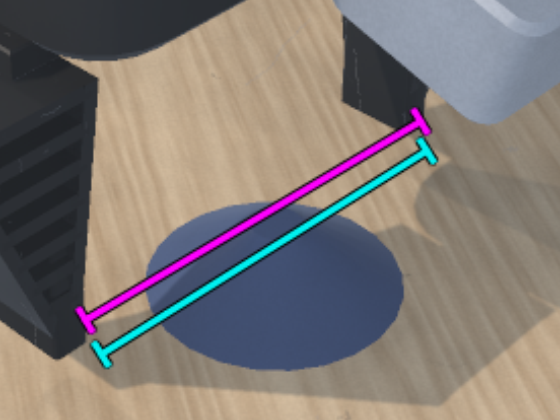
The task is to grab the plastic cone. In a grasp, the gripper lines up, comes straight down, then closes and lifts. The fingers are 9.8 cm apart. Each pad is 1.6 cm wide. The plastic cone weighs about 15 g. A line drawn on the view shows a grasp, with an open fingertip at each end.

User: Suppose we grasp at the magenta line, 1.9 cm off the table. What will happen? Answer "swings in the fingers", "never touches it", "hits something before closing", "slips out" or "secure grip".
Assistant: never touches it
